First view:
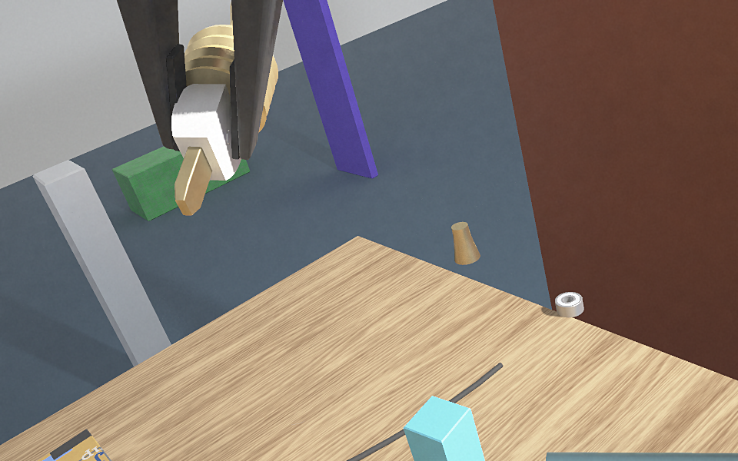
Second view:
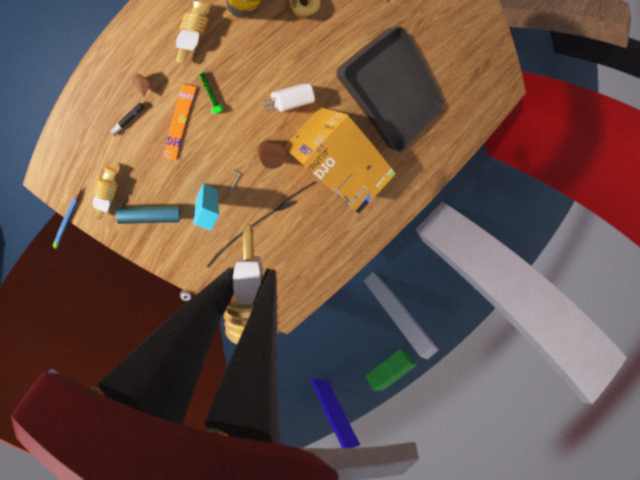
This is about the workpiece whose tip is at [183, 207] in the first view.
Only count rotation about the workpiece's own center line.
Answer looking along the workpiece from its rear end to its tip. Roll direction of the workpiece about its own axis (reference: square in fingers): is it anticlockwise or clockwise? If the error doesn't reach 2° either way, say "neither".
clockwise

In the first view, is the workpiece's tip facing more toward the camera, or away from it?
toward

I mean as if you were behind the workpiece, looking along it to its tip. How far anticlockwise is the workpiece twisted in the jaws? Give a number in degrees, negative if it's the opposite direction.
-9.9

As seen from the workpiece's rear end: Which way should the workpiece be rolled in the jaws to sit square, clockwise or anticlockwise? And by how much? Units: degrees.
9.9° anticlockwise
